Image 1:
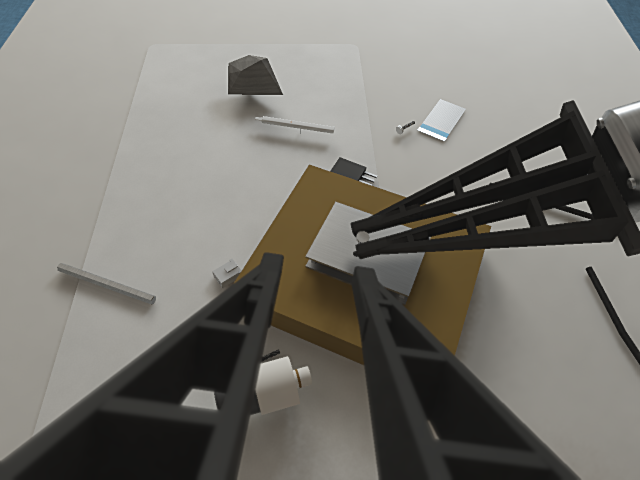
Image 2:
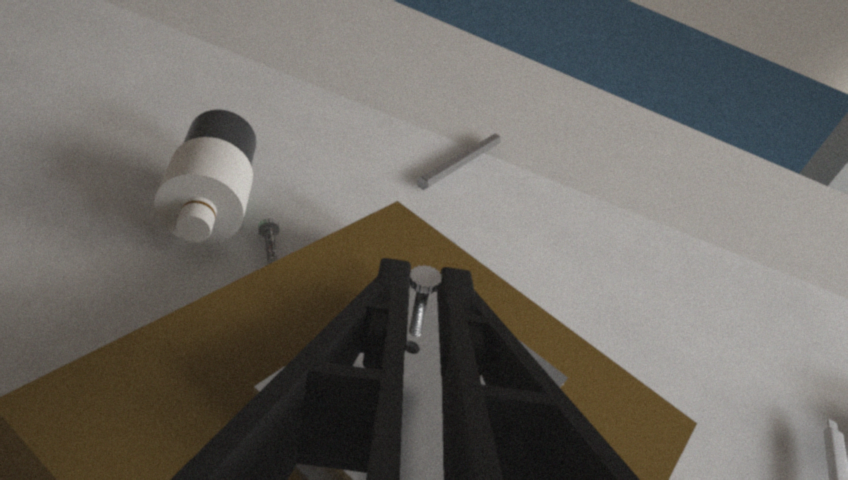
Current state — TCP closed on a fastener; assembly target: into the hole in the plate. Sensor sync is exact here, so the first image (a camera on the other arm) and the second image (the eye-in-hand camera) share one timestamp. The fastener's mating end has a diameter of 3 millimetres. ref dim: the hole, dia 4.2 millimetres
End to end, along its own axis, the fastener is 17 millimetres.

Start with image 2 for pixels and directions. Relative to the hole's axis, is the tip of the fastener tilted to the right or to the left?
right
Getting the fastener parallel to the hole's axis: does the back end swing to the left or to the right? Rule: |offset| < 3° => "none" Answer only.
right
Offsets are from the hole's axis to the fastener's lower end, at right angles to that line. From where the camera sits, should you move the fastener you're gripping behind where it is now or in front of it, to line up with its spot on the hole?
Behind
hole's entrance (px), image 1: [356, 253]
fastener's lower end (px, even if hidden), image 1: [358, 249]
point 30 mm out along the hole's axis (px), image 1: [361, 223]
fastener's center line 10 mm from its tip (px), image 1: [361, 242]
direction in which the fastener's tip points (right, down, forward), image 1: [-0.05, 0.42, 0.91]
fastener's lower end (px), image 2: [414, 332]
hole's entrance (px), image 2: [411, 347]
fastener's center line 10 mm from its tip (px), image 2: [421, 300]
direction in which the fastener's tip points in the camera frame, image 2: [-0.15, 0.79, 0.60]
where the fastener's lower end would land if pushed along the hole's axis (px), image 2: [407, 348]
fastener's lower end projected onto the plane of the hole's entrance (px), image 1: [357, 255]
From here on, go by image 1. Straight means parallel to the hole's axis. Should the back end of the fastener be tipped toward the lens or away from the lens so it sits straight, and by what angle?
Away from the lens, 10°
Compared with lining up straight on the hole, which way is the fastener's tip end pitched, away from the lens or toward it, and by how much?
Away from the lens, 10°
